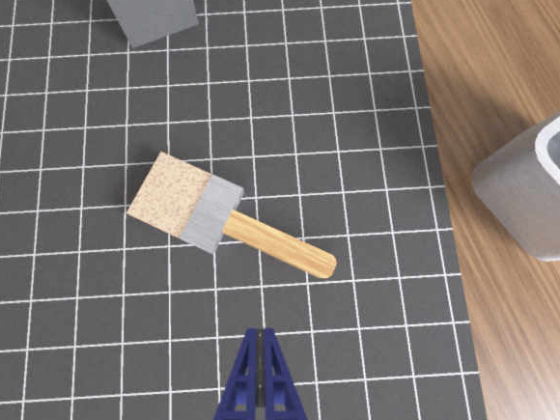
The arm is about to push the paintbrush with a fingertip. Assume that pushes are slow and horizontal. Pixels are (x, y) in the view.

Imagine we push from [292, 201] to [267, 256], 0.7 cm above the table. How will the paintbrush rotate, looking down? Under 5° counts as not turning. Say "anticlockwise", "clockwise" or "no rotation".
clockwise
